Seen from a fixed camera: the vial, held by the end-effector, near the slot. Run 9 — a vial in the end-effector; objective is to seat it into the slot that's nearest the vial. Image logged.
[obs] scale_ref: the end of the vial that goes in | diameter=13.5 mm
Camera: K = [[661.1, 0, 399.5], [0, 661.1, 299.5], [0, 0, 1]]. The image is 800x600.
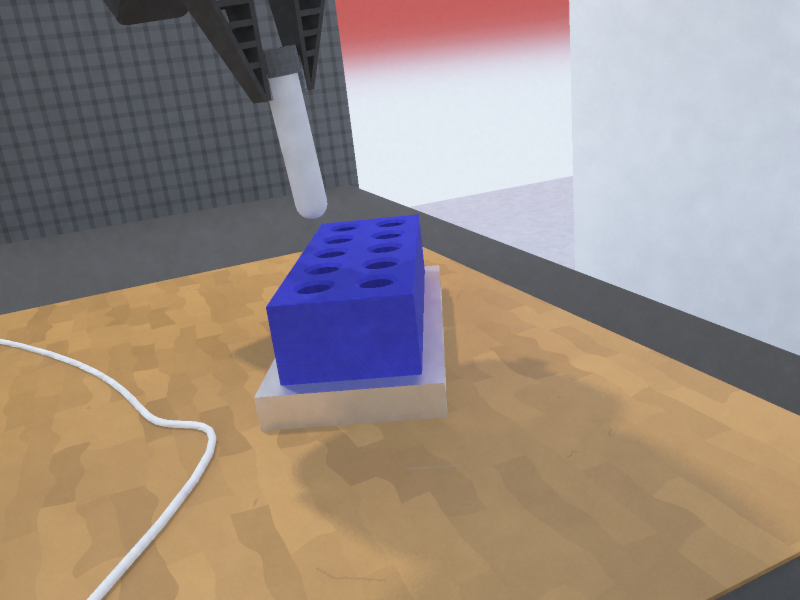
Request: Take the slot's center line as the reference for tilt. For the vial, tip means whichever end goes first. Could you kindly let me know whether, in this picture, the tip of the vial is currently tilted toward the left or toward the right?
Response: The tip is tilted toward the right.

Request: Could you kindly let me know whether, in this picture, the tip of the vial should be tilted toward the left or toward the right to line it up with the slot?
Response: The tip should be tilted toward the left.

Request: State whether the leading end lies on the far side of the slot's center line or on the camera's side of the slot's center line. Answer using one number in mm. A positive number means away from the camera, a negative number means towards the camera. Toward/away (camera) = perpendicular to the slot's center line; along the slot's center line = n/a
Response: -2.0

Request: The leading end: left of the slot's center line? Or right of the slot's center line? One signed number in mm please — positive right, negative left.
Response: -0.3

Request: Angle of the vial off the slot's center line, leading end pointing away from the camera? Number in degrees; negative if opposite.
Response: 3.0

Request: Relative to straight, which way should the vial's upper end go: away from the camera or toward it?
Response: Its upper end should go away from the camera.

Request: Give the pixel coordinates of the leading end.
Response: [314, 218]

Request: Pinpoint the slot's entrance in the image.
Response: [323, 268]

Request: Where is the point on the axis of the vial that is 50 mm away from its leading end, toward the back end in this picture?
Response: [286, 98]

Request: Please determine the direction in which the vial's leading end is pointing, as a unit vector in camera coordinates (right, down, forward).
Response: [0.18, 0.90, 0.39]

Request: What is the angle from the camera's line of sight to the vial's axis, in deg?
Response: 75.7°

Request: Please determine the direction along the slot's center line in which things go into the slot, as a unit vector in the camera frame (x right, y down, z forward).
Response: [0.11, 0.94, 0.33]

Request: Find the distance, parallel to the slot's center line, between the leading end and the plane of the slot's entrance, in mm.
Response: 23.1 mm

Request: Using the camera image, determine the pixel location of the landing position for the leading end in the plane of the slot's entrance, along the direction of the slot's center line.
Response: [322, 269]

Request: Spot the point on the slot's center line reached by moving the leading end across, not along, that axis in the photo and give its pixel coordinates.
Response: [315, 217]
